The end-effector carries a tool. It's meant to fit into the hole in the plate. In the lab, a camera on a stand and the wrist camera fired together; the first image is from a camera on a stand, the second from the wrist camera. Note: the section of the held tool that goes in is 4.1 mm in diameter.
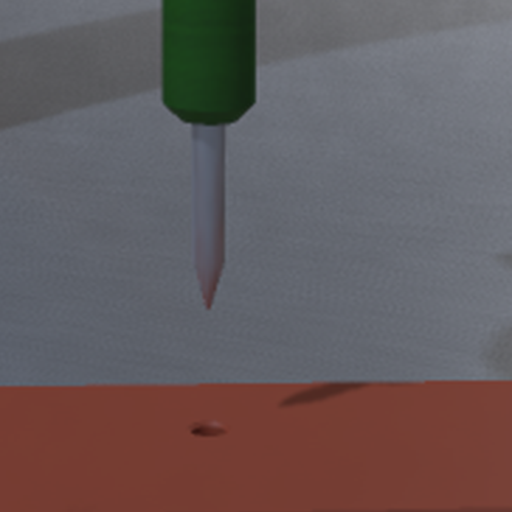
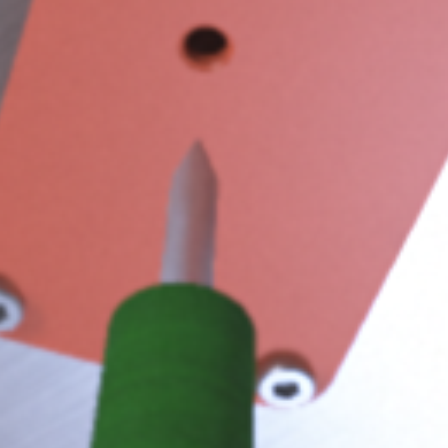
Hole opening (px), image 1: (208, 428)
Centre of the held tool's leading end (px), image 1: (208, 308)
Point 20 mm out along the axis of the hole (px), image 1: (208, 274)
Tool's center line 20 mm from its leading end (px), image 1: (208, 146)
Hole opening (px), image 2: (205, 48)
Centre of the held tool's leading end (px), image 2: (198, 141)
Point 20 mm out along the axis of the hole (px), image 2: (195, 170)
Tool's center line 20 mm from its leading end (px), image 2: (185, 291)
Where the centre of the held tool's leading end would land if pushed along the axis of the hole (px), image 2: (205, 48)
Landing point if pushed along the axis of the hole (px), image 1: (208, 428)
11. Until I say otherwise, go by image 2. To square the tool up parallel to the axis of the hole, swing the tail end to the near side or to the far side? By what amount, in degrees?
0°
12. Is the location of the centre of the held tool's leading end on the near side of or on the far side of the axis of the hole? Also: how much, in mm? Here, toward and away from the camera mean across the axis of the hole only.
Far side, 0.1 mm
